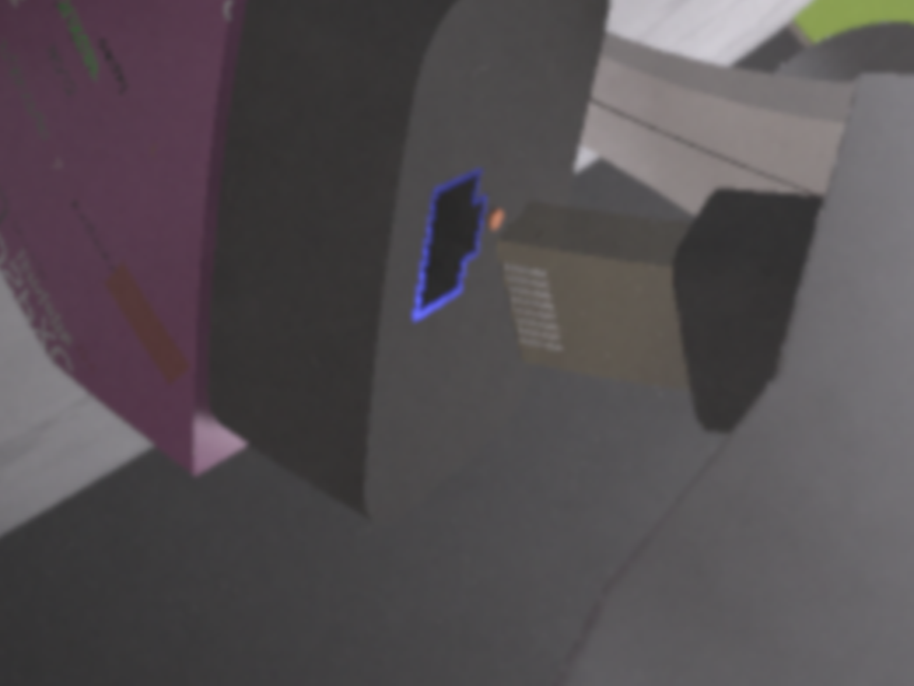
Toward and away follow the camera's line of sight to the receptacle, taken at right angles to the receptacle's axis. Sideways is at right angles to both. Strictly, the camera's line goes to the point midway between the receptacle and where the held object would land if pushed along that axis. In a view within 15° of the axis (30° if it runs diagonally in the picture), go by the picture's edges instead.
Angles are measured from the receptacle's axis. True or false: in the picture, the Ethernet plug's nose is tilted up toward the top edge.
False
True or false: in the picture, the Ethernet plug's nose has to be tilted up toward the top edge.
True
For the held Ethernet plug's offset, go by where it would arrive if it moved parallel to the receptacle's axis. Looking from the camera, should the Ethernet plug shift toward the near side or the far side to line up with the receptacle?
Far side
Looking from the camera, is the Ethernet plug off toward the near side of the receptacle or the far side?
Near side
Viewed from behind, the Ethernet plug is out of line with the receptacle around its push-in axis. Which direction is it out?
Counterclockwise
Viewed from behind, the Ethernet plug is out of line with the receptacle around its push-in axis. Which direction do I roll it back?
Clockwise
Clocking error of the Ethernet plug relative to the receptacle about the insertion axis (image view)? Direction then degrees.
CCW 12 deg
